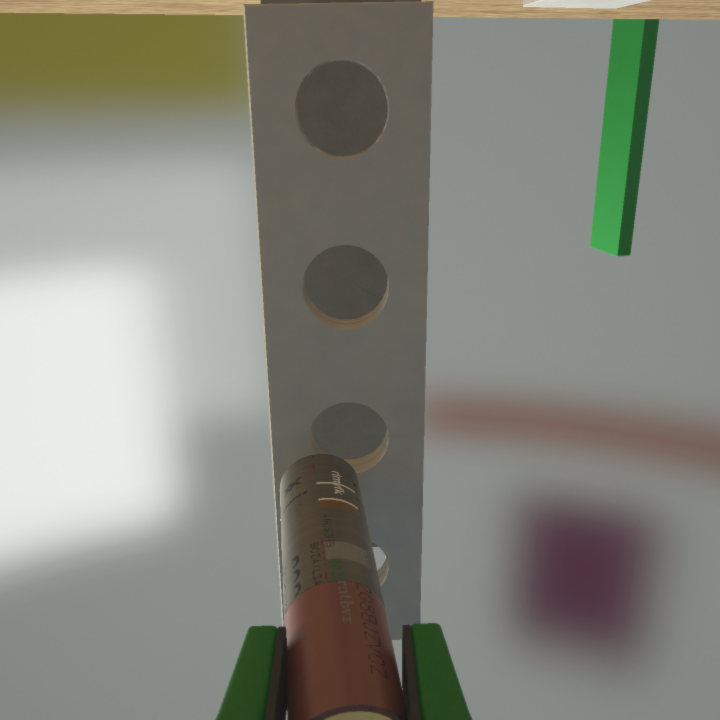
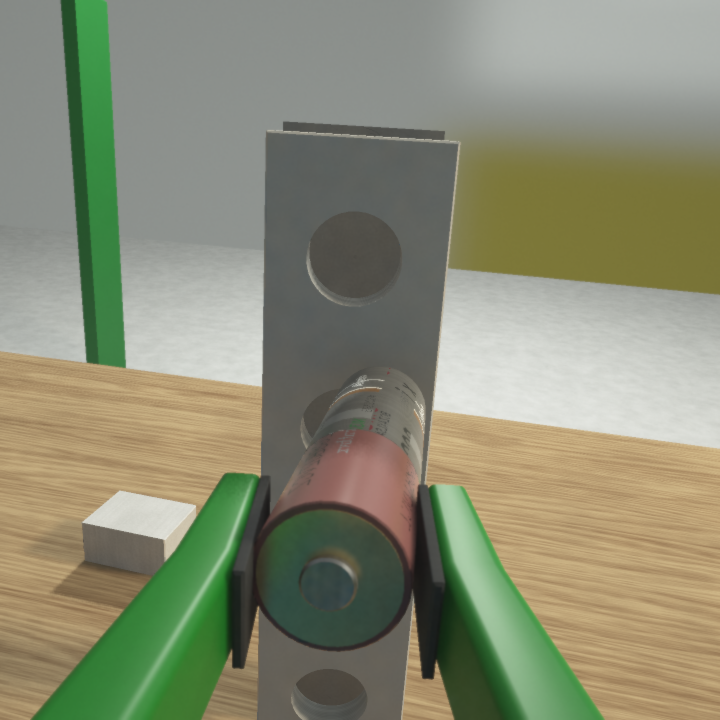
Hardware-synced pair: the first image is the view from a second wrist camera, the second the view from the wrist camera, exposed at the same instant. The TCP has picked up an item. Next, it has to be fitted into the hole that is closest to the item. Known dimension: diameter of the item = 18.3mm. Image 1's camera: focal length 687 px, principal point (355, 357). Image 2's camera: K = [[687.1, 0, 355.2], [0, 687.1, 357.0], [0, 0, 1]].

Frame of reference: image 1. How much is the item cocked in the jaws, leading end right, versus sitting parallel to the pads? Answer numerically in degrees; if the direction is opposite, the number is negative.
-7

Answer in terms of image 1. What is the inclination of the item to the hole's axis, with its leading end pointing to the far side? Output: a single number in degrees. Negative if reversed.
-5

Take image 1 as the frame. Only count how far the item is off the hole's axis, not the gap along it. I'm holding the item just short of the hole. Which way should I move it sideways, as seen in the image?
Right.

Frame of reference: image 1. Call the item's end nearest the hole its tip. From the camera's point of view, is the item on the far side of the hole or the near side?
The far side

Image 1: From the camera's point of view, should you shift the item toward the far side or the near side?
The near side

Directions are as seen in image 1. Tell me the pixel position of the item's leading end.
(319, 486)

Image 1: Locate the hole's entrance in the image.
(348, 439)

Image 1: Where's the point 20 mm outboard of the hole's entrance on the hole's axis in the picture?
(348, 481)

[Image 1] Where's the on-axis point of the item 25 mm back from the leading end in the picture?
(328, 561)

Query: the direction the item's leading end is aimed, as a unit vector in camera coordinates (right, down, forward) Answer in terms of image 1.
[-0.12, -0.43, 0.90]

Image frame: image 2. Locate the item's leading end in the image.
(380, 409)

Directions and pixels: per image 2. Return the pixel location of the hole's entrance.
(344, 429)

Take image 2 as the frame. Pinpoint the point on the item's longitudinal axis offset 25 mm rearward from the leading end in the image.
(367, 453)

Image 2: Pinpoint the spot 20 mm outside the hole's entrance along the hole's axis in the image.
(341, 474)

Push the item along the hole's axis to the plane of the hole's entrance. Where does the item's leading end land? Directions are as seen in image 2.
(379, 396)

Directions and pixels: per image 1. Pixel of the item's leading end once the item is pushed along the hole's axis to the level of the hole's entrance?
(320, 470)

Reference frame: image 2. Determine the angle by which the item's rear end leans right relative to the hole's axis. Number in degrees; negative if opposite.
-6
